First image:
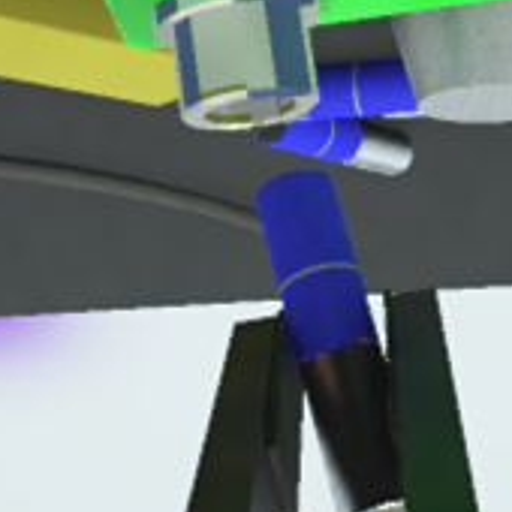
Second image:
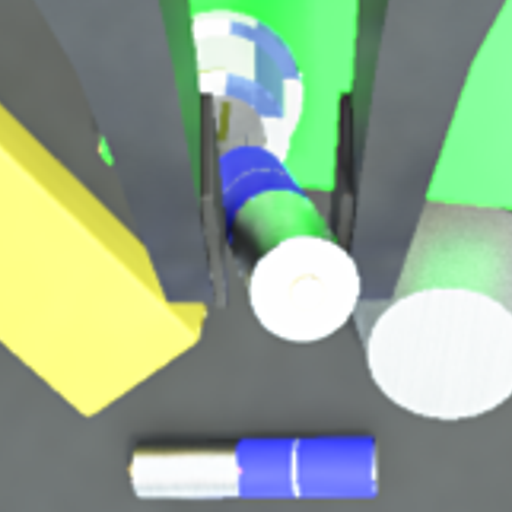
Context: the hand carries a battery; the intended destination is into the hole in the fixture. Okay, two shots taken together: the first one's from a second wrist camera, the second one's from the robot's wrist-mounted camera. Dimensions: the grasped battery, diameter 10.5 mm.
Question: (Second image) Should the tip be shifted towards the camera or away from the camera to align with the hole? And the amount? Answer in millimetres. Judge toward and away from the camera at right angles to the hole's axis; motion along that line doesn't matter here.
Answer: Towards, 0.7 mm
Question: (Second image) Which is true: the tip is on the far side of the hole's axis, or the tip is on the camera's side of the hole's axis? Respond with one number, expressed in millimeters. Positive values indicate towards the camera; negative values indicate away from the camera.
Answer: -0.7
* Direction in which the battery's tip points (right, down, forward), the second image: [-0.15, -0.41, 0.90]
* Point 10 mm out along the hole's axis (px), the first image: (261, 184)
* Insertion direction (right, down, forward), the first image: [-0.16, -0.96, 0.24]
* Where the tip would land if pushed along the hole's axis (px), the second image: (249, 144)
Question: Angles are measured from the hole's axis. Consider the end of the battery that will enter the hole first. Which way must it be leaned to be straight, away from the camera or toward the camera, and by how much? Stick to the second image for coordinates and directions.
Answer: Toward the camera, 16.5°
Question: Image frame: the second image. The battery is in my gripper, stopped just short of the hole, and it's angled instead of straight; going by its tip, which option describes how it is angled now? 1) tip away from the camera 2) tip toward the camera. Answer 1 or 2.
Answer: 1
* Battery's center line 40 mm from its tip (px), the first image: (376, 486)
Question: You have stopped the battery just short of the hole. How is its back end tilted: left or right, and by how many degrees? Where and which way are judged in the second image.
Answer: Right, 7.0°
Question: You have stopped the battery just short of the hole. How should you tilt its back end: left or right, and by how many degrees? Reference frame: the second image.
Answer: Left, 7.0°
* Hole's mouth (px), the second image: (219, 138)
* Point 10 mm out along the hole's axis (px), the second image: (217, 175)
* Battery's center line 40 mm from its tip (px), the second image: (299, 278)
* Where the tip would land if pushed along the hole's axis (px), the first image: (281, 107)
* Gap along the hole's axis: 11.1 mm
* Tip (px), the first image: (293, 188)
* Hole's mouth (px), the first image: (250, 111)
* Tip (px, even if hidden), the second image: (248, 186)
